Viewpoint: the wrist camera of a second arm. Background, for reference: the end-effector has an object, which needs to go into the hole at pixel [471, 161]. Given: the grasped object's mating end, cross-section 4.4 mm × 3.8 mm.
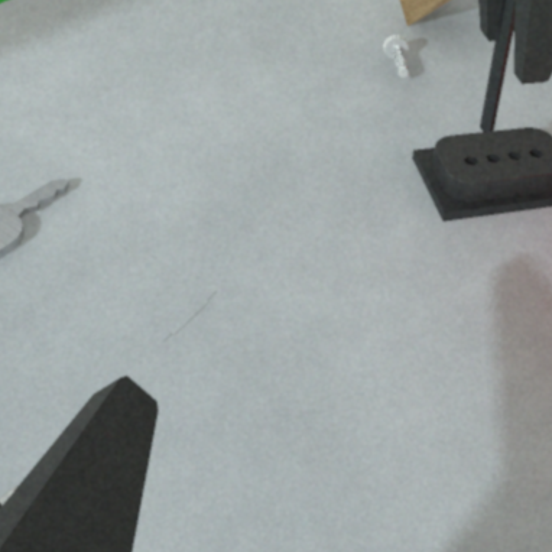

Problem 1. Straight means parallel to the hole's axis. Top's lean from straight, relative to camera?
2° away from the camera.
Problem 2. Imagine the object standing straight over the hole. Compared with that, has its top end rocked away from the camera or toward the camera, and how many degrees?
Away from the camera, 2 degrees.
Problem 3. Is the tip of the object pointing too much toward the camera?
Yes
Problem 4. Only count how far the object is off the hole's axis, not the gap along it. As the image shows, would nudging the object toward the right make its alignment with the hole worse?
Yes
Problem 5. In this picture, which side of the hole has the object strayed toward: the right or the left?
It has strayed toward the right.
